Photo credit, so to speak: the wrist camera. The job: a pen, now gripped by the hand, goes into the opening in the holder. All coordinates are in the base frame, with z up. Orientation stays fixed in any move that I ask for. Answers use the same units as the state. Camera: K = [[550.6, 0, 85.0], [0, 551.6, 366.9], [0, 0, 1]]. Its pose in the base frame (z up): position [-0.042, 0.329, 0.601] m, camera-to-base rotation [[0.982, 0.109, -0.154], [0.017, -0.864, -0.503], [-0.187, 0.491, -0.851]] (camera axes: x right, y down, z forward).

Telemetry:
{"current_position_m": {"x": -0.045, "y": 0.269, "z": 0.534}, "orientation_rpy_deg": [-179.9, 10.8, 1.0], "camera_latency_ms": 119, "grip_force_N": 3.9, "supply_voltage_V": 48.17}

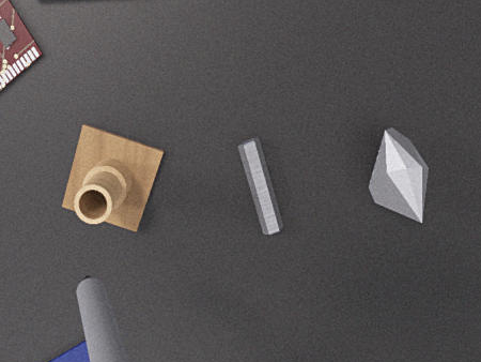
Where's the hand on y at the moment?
0.269
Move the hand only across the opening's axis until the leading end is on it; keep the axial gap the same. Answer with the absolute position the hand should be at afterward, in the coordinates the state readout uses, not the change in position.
{"x": -0.051, "y": 0.280, "z": 0.534}
